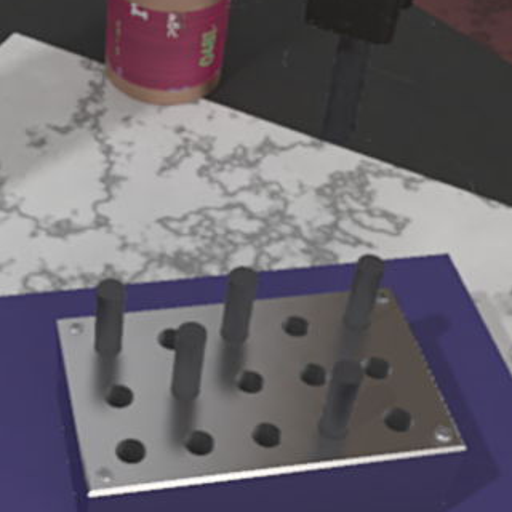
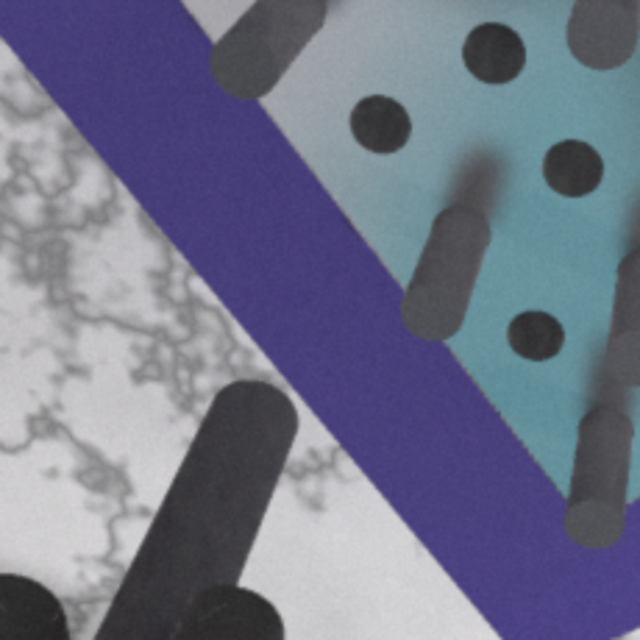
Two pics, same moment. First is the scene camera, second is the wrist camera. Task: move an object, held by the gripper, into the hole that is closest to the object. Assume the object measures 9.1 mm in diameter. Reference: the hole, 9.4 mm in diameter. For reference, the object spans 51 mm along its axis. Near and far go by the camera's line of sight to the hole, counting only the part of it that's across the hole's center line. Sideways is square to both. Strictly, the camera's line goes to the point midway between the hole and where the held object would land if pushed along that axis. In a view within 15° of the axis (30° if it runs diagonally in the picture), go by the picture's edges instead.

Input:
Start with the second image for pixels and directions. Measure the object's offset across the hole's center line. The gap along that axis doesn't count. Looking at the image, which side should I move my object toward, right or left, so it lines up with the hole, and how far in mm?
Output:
Left, 3.3 mm
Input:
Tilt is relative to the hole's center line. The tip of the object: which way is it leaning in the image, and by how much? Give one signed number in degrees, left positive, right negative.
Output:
2°
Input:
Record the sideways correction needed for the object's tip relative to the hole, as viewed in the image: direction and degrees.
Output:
Right, 2°
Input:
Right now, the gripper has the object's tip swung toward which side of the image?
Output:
Left
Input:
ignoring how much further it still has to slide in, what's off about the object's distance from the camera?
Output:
it's too close
